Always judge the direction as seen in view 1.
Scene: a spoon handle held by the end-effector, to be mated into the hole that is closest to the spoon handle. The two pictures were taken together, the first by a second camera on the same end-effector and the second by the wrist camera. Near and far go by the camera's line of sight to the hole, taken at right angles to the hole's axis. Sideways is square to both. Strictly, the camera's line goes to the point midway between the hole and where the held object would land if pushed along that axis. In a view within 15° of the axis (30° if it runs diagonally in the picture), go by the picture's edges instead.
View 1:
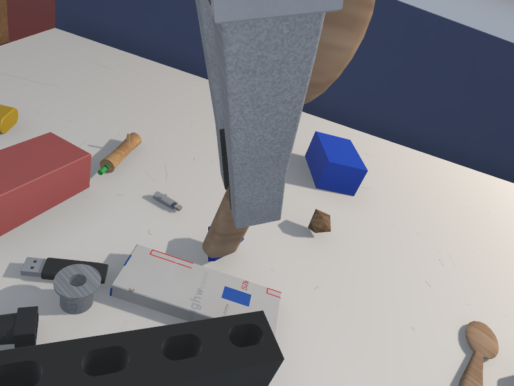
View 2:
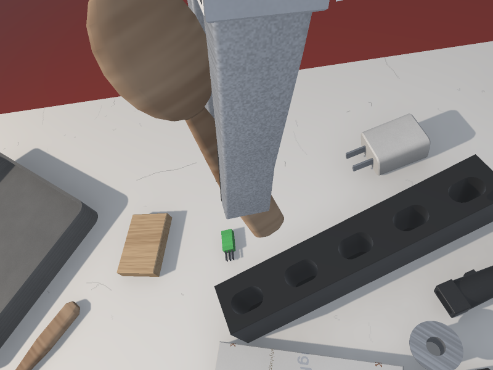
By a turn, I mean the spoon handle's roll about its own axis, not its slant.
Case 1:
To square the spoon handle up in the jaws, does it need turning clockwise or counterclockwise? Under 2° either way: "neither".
clockwise
